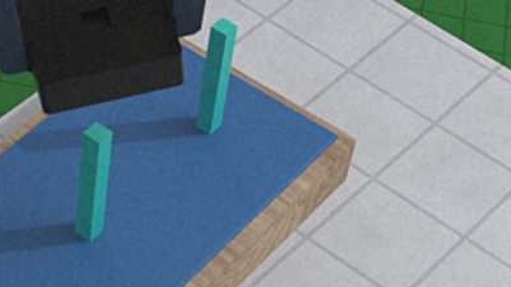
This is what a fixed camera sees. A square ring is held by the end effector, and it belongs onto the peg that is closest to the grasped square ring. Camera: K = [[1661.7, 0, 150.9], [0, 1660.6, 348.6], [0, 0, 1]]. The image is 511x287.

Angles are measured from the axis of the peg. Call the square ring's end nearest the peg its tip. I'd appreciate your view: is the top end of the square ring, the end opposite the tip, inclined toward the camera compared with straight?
Yes

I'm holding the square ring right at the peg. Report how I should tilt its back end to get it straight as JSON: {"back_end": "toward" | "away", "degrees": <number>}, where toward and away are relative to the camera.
{"back_end": "away", "degrees": 4.2}

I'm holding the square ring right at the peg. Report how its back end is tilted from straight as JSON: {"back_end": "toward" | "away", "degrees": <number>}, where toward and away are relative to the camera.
{"back_end": "toward", "degrees": 4.2}

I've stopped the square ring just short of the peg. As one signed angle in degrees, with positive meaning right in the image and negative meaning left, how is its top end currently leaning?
-8.8°

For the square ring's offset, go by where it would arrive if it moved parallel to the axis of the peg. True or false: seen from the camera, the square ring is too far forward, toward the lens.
False

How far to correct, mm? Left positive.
-2 mm

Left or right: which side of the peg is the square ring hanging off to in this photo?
left

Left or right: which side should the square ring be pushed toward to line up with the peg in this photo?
right
